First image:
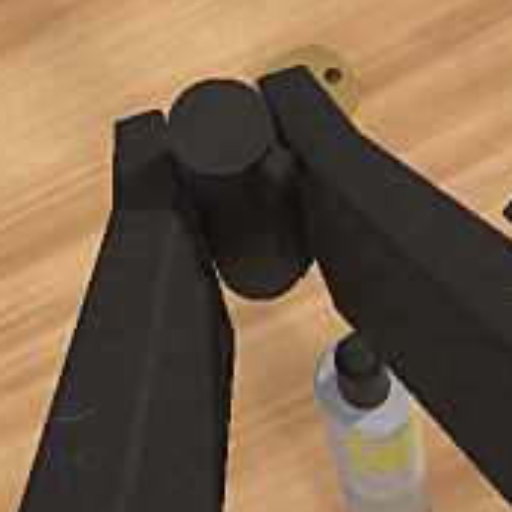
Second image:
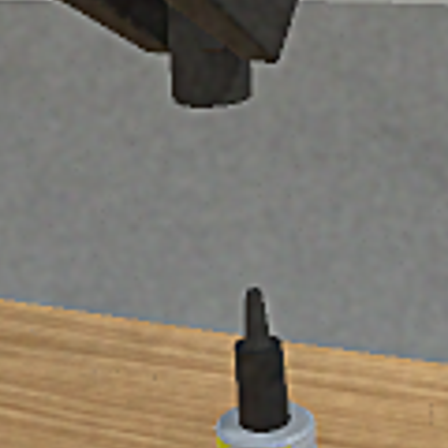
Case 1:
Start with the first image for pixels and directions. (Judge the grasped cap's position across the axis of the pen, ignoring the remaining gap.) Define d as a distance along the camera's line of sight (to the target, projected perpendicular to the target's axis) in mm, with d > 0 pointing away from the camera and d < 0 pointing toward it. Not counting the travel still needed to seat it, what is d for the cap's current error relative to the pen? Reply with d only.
4

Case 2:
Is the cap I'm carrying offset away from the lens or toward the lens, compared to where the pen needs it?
It's offset away from the lens.

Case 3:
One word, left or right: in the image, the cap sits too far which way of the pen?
left

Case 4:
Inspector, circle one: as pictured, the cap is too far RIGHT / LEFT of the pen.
Left
